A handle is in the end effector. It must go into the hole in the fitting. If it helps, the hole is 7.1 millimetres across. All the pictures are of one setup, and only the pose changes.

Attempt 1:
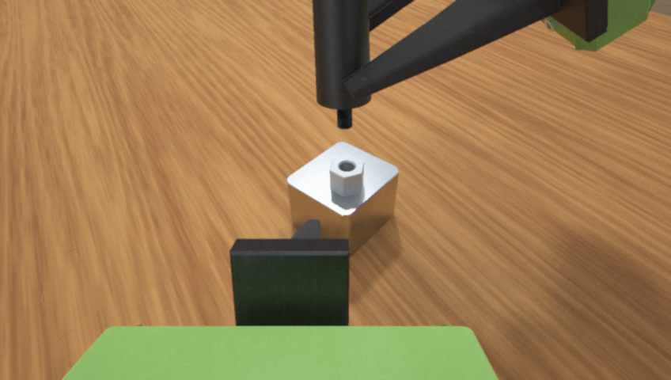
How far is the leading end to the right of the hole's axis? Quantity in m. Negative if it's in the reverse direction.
-0.0009
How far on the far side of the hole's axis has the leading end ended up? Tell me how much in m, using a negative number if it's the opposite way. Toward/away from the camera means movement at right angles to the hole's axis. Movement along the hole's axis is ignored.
-0.0092
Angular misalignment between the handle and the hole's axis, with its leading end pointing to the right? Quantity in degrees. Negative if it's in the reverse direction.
2
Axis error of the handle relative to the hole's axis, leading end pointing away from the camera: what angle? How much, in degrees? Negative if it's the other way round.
-7
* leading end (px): [344, 126]

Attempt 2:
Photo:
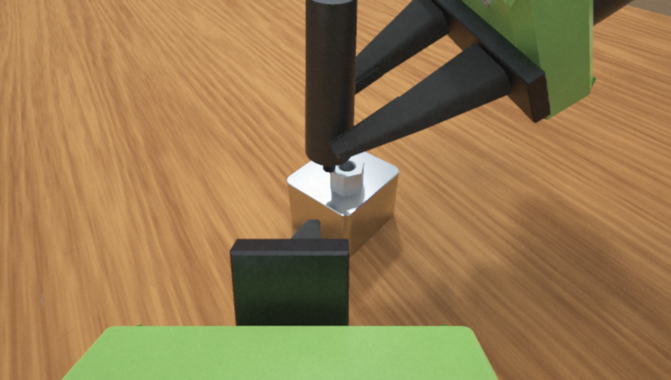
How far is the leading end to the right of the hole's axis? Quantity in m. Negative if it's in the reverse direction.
-0.0080
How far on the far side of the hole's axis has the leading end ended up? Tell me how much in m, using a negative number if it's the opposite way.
-0.0024
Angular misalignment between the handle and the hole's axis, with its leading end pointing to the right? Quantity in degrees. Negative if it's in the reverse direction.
-2
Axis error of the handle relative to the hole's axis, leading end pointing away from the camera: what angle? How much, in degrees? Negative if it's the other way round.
6
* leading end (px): [329, 168]

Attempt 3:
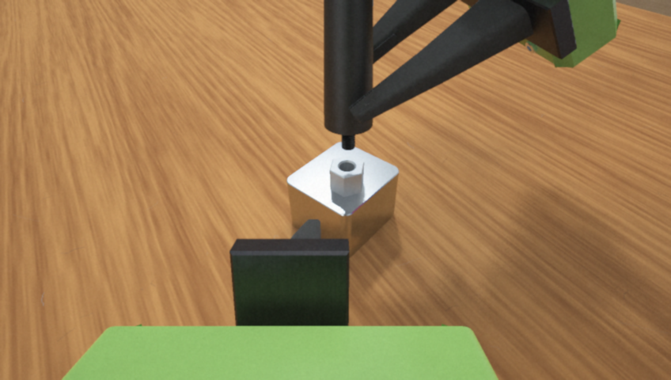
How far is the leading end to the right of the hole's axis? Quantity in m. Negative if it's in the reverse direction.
0.0005
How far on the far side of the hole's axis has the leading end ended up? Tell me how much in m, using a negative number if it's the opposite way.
0.0002
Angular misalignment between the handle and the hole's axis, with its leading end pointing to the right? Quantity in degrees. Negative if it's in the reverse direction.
0
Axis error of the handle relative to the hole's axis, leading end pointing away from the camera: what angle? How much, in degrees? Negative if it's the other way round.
-6
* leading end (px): [348, 147]

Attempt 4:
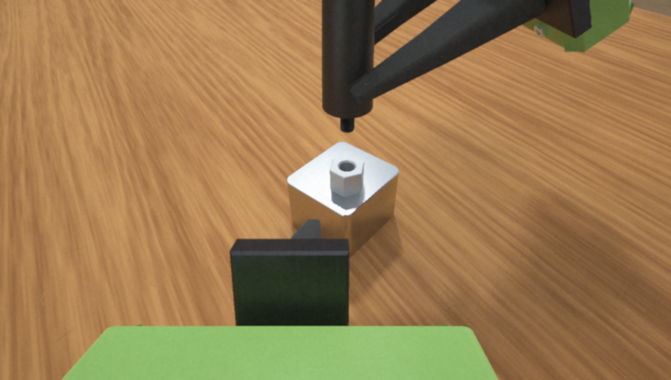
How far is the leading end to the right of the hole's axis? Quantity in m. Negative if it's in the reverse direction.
0.0000
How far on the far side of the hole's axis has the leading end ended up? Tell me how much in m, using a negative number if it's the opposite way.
0.0000
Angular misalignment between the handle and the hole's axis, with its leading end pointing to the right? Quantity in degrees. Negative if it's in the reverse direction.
0
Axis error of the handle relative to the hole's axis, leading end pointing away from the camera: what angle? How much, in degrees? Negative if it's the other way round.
0
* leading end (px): [347, 129]

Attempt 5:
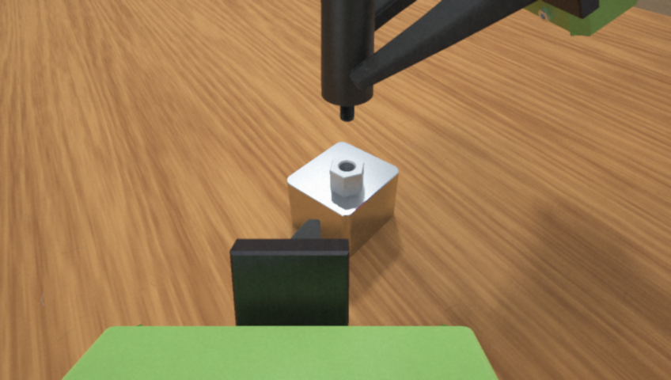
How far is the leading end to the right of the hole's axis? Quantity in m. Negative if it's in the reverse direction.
-0.0001
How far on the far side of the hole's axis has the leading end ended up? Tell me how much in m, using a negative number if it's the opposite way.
0.0000
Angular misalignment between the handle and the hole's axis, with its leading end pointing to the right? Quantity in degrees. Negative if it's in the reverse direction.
0
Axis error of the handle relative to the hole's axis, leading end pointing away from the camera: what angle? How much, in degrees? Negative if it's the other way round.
0
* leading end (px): [347, 118]

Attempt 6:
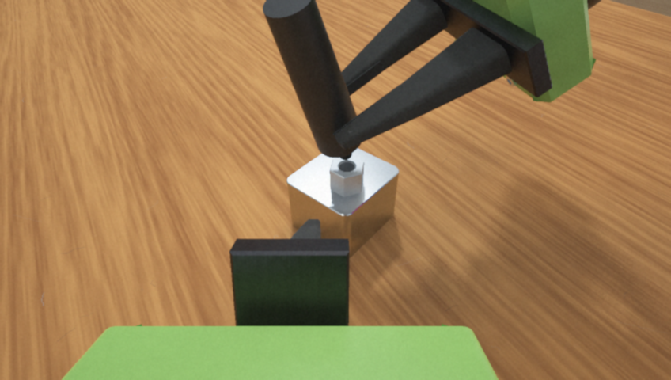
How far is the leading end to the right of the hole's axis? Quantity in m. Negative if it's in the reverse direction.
-0.0005
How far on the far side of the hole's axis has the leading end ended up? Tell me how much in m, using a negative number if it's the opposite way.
0.0036
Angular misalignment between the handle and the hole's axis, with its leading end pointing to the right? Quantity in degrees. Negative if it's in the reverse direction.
14
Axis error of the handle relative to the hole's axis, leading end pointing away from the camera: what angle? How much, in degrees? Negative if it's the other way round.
14
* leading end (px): [345, 155]

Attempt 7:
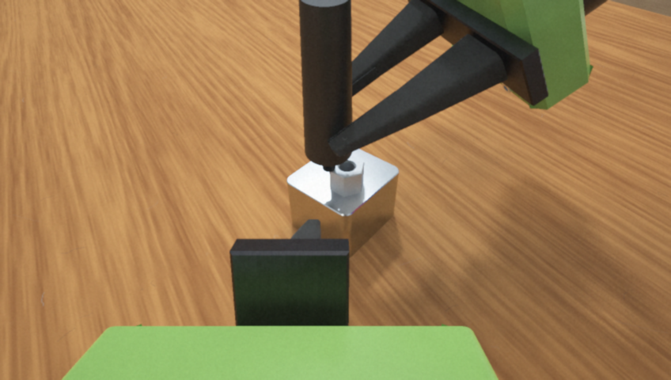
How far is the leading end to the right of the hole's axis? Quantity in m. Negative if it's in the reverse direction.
-0.0080
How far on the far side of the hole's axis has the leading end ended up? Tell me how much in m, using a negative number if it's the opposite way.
-0.0019
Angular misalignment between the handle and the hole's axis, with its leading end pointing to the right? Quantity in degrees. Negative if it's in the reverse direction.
0
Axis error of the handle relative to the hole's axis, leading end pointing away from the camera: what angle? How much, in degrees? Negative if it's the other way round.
8
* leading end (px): [329, 167]

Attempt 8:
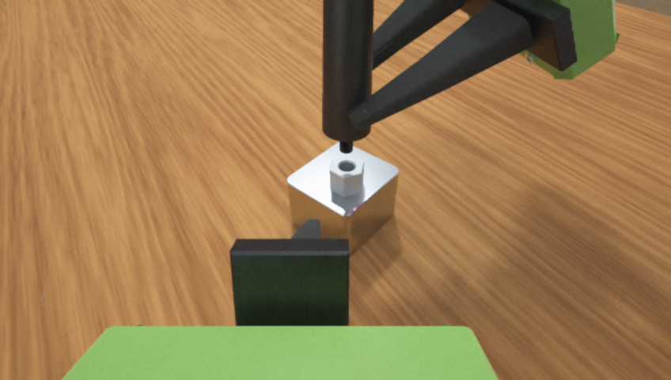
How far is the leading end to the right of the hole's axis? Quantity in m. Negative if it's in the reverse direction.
-0.0004
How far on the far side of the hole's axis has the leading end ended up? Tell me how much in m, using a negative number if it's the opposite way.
-0.0003
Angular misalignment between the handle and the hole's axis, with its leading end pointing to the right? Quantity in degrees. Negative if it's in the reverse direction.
0
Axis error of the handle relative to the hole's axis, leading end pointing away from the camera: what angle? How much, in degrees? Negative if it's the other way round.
0
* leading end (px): [346, 150]
